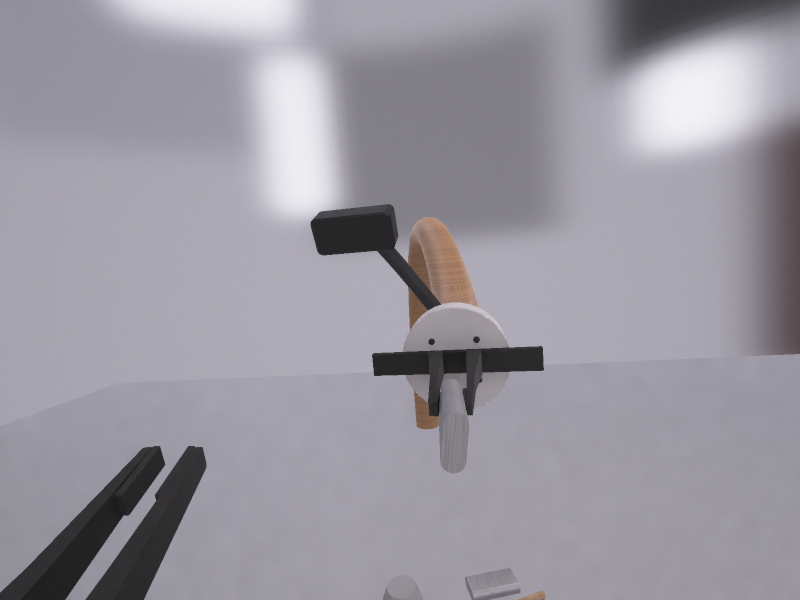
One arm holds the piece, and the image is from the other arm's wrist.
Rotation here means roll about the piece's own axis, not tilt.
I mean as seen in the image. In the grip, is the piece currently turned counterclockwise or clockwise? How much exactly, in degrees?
Clockwise, 8°
